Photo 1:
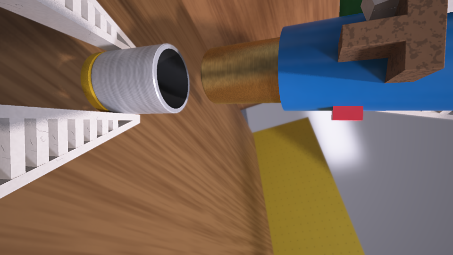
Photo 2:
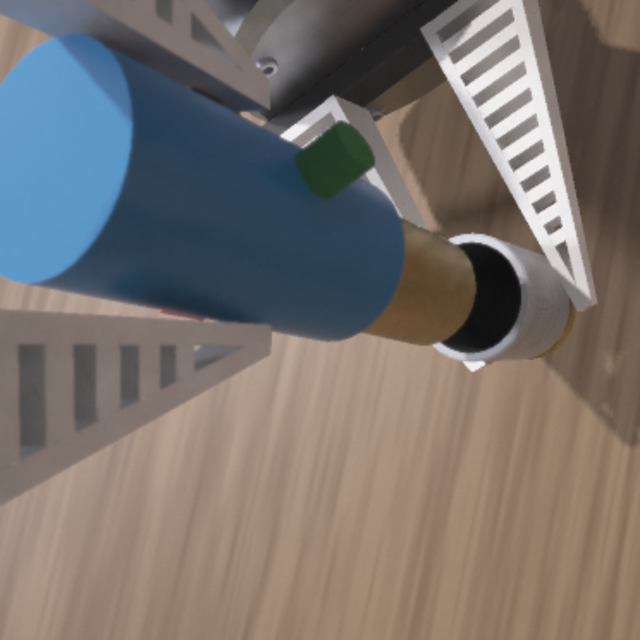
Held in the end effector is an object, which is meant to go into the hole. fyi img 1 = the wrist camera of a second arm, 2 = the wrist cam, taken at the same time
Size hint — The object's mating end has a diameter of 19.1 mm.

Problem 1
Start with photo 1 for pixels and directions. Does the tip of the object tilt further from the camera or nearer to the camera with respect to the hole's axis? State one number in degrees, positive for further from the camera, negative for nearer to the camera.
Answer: 9
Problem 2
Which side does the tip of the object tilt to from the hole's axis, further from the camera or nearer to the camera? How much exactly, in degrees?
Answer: Further, 9°
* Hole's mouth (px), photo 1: [174, 79]
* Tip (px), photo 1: [214, 76]
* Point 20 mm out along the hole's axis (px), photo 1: [225, 75]
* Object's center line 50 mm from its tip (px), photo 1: [393, 61]
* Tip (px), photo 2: [430, 292]
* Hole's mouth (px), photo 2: [469, 297]
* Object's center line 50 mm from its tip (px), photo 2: [181, 205]
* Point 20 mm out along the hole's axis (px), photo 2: [418, 289]
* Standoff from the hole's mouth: 16 mm
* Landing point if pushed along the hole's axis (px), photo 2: [469, 298]
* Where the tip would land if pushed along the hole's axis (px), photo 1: [174, 79]
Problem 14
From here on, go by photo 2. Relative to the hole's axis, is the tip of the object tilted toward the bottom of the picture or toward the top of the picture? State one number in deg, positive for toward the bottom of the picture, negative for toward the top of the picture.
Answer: 6
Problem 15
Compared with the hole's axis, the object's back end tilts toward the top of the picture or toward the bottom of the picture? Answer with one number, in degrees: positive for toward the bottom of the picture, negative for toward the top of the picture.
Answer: -6
